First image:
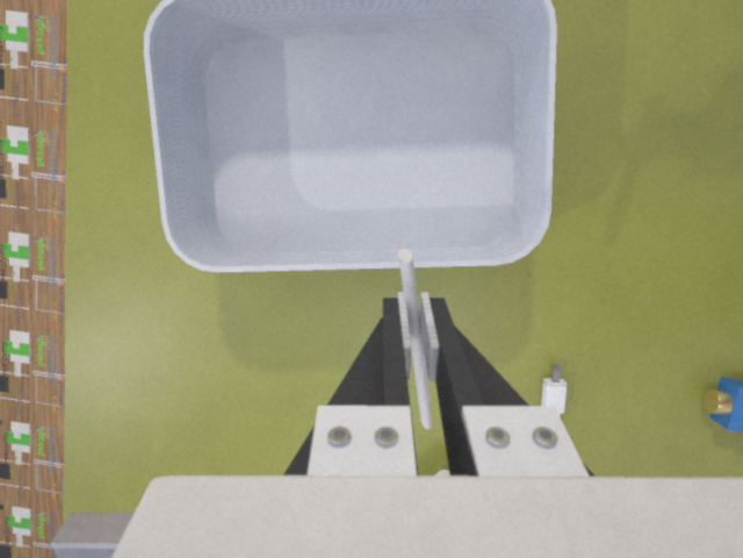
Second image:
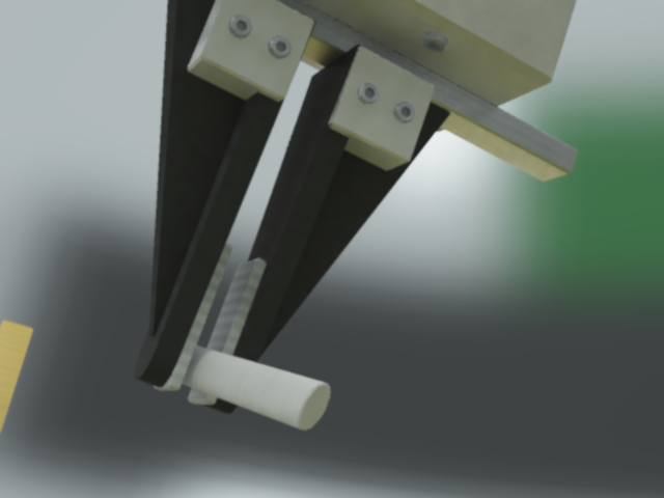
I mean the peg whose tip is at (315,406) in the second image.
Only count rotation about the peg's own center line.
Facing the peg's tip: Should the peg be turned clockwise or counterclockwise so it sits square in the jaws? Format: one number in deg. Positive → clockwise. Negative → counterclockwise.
-9
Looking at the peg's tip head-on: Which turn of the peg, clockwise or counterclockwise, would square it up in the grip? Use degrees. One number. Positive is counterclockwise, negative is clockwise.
9
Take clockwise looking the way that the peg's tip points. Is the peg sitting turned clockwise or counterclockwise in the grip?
counterclockwise
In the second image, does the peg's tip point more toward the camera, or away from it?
toward
